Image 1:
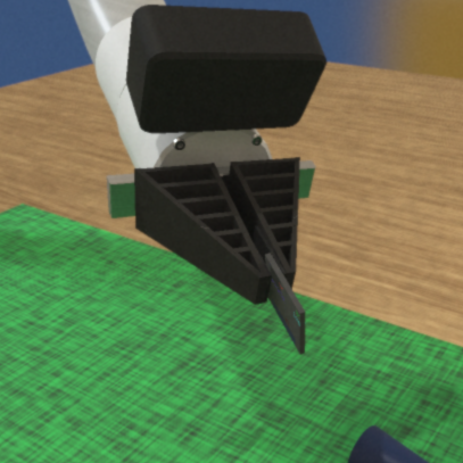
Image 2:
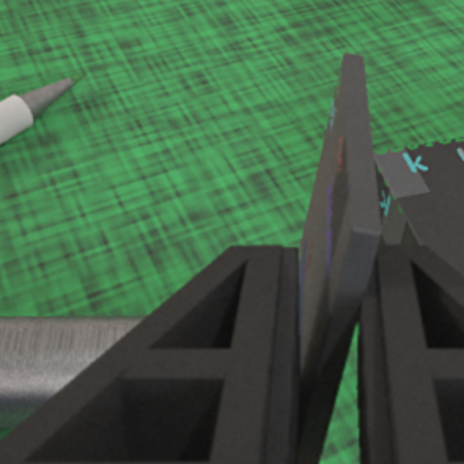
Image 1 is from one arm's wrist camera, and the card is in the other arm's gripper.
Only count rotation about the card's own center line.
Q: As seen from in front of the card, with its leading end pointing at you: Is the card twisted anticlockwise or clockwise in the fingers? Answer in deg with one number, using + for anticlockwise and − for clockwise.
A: 12
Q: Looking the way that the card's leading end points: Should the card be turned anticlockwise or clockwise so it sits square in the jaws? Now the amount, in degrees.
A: 12 degrees anticlockwise
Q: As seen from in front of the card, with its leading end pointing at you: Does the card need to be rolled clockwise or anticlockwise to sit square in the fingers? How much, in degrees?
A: 12 degrees clockwise
